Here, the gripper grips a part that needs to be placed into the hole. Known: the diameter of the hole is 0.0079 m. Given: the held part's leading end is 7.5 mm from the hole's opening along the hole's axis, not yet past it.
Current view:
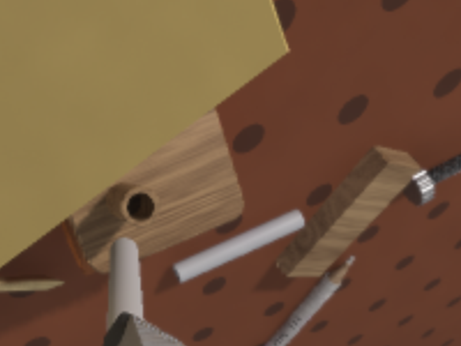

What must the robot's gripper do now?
Swing the part's back end 11° right and 12° up in the image, pivoting on its tip. Shift the part 6.3 mm right and 11.0 mm up in the image. Then guide it straight in.
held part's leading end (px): (123, 251)
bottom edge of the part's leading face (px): (123, 264)
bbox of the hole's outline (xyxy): [127, 192, 154, 221]
